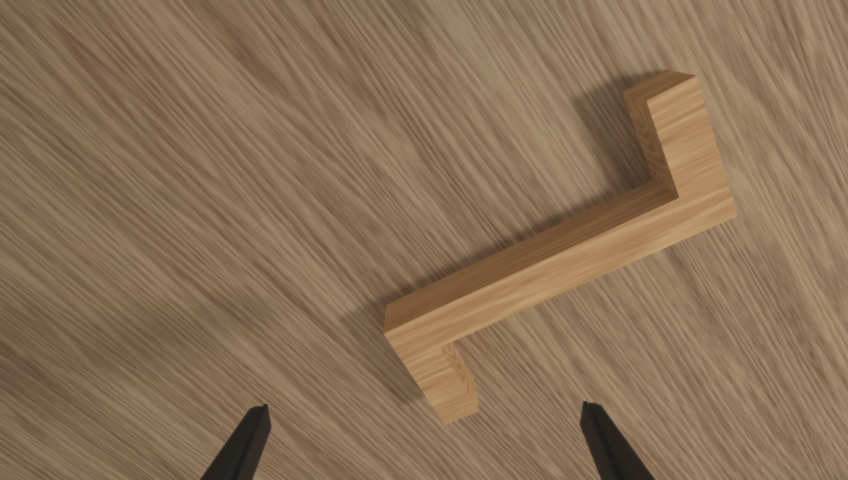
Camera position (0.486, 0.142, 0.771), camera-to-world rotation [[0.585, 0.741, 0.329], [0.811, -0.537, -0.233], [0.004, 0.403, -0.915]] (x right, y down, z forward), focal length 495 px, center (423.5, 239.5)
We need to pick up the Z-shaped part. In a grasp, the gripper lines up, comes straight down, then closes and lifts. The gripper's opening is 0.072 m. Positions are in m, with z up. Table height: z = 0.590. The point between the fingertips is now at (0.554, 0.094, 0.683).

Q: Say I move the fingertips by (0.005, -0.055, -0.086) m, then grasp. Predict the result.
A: A finger hits the Z-shaped part on the way in.

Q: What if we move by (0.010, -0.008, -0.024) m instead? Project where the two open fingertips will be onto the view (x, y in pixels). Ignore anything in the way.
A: (297, 388) and (549, 386)

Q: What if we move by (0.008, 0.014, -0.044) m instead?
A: (361, 307) and (592, 305)

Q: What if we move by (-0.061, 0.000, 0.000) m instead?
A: (51, 217) and (428, 213)

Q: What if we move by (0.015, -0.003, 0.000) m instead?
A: (305, 460) and (601, 457)

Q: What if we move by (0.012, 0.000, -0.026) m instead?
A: (324, 376) and (574, 373)

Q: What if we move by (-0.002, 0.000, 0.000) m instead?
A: (262, 408) and (575, 405)
